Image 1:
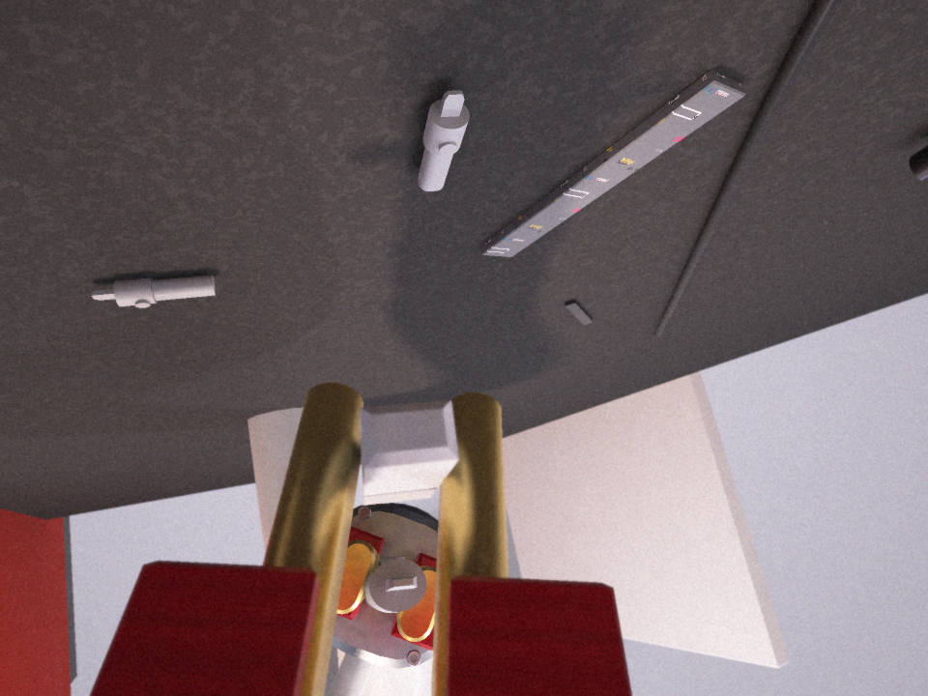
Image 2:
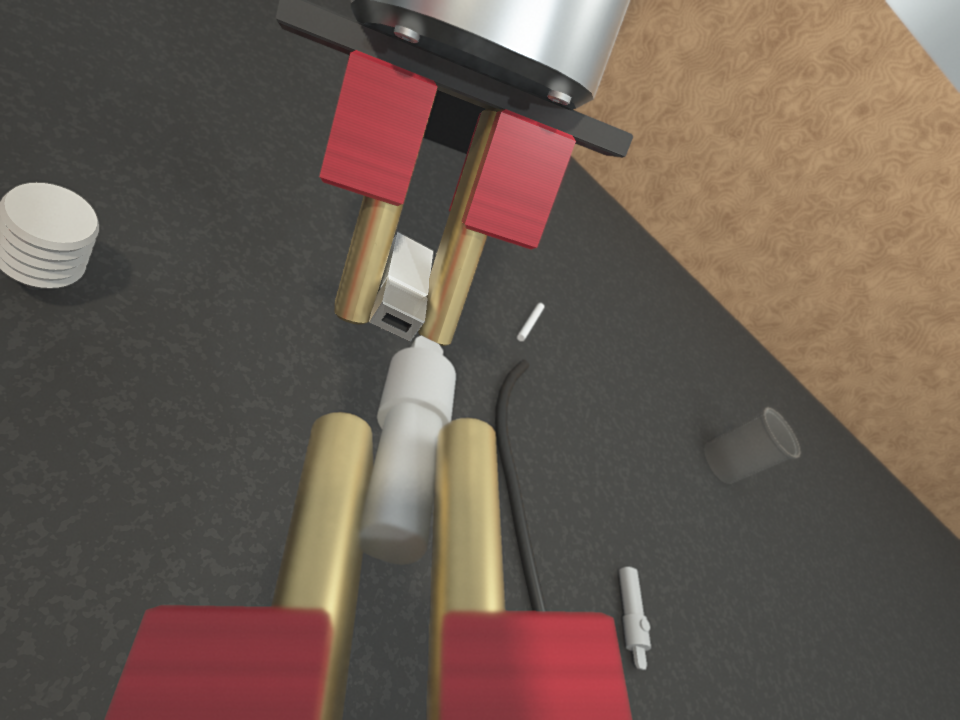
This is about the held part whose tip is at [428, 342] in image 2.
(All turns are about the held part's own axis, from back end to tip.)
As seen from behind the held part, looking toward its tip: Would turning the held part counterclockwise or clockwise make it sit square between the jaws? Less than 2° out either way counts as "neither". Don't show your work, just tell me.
Counterclockwise
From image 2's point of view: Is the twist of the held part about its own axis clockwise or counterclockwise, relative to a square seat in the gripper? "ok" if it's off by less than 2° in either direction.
Clockwise
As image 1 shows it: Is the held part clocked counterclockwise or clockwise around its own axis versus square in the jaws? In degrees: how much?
Counterclockwise, 25°
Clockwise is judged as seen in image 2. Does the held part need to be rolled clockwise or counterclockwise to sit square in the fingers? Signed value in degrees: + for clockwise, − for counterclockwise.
-25
